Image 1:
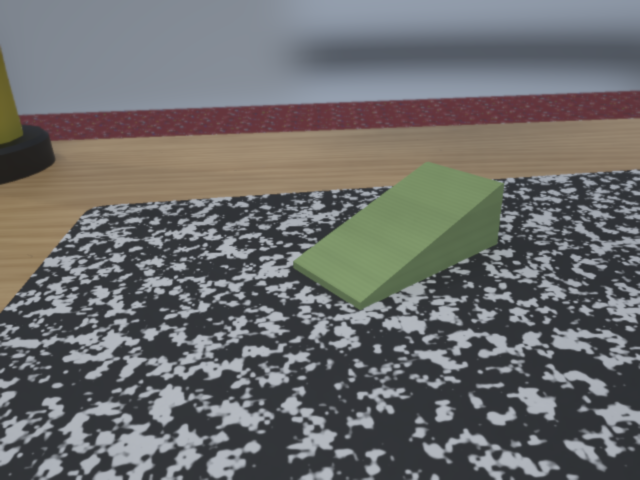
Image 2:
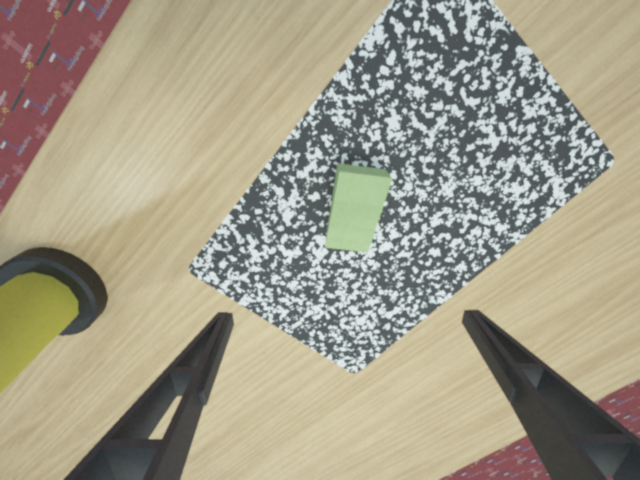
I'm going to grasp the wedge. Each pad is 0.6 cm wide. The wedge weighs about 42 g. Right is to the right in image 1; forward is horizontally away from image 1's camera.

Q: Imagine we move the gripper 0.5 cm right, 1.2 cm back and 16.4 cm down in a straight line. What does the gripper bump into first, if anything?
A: Nothing
